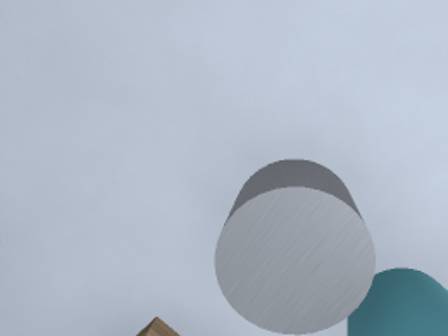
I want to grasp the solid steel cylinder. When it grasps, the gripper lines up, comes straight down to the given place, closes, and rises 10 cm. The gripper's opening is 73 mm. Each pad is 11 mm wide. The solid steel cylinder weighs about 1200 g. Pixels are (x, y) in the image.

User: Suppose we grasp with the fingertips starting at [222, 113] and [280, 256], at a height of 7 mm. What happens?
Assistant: A finger hits the solid steel cylinder on the way in.
